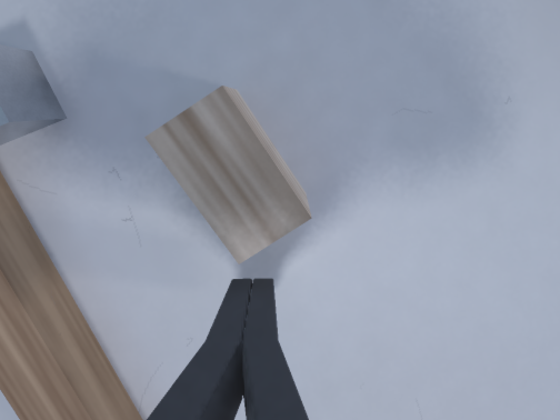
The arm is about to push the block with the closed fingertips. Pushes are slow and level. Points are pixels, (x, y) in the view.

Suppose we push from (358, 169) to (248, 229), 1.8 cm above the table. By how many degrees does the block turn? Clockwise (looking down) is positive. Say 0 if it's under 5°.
53
